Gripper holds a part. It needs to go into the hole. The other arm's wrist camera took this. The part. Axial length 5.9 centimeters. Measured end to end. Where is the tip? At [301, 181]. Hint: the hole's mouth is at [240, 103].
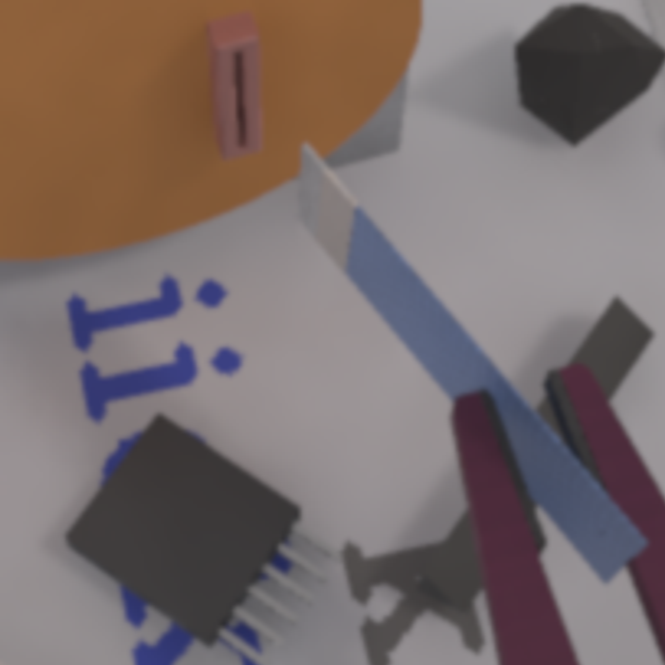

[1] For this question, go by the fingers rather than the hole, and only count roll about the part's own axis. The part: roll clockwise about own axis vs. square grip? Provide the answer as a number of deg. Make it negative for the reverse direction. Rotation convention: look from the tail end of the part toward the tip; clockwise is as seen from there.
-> 0
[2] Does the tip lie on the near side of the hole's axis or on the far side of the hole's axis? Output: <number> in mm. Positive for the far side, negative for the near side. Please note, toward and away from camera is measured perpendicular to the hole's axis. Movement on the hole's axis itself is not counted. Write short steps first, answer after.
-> Tip at [301, 181], hole at [240, 103]
Gap along the axis ≈ 11.5 mm
Pushed straight in, it lands at [274, 106]
Its miss has a component of 14.2 px to the far side
Scale that way ≈ 3.87 px/mm
Offset = 14.2 / 3.87 = 3.7 mm
Answer: 3.7
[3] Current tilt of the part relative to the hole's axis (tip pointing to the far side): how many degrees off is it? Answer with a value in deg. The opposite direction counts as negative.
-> -8
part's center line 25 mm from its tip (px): [430, 334]
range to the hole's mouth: 22.3 cm
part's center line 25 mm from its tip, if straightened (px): [365, 359]
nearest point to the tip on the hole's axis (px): [267, 179]
